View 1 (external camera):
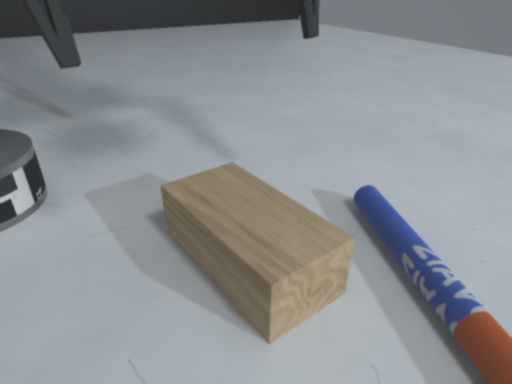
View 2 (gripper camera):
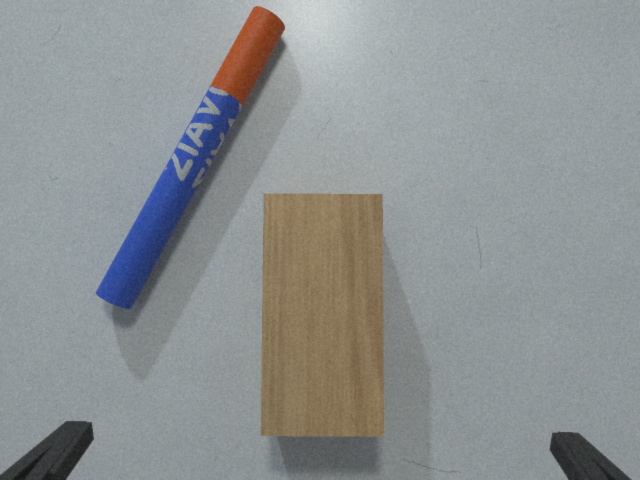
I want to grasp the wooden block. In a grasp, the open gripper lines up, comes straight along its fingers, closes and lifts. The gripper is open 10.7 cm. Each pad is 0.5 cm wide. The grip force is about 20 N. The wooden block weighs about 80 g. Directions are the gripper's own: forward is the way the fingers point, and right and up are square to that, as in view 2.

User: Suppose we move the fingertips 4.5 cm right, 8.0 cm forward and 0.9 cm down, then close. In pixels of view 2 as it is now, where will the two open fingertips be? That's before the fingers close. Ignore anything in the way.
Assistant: [300, 322] and [572, 327]

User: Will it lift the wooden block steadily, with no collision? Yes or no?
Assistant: No

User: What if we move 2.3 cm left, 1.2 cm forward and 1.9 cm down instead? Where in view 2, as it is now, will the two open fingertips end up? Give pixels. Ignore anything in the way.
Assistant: [38, 459] and [435, 469]

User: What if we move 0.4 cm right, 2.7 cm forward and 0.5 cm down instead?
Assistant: [149, 386] and [520, 394]

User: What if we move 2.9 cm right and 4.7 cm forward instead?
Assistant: [249, 339] and [578, 346]

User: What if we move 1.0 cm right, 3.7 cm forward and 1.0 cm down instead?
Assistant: [183, 383] and [526, 391]

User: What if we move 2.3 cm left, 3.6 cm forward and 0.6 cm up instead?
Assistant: [71, 334] and [424, 341]
